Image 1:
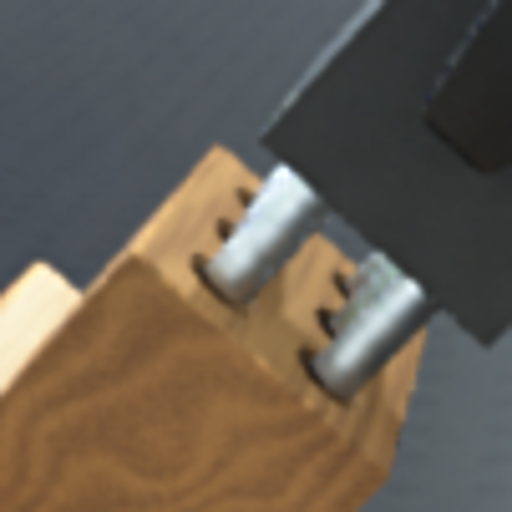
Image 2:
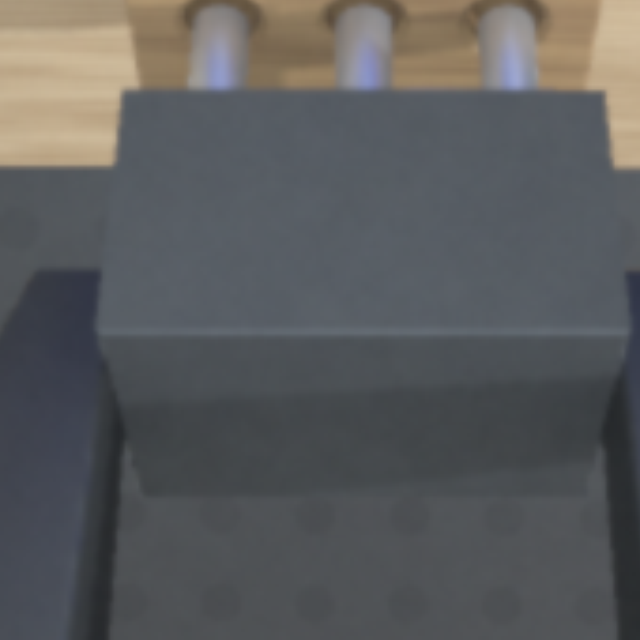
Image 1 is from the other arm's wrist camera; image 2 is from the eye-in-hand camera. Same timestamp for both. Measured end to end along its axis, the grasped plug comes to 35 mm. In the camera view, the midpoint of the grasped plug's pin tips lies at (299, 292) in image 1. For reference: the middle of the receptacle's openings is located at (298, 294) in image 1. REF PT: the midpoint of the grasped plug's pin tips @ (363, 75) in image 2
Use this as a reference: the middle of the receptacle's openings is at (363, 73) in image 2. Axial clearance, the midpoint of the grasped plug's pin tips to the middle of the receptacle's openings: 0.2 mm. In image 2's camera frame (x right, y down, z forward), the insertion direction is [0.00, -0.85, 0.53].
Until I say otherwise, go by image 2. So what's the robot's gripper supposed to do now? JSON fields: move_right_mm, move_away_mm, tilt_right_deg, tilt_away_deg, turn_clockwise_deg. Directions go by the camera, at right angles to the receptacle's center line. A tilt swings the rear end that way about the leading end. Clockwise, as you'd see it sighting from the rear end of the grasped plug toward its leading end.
{"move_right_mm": 0.0, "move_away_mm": 0.0, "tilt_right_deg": 0, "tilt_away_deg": 0, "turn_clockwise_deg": 0}
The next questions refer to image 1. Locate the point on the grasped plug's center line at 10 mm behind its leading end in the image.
(374, 215)
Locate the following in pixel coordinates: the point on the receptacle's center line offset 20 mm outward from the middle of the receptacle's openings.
(447, 135)
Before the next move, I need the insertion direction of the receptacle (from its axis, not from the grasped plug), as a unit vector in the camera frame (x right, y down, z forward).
[-0.68, 0.67, 0.29]
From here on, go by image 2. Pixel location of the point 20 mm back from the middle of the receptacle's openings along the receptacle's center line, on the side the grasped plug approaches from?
(363, 256)
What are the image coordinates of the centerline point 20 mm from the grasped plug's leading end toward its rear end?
(363, 259)
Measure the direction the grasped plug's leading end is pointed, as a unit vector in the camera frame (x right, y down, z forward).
[0.00, -0.85, 0.53]
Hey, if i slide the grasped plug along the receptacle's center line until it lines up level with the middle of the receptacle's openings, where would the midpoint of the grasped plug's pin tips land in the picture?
(363, 73)
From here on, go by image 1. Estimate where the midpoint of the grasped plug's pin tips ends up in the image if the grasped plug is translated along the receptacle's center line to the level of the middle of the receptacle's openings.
(298, 294)
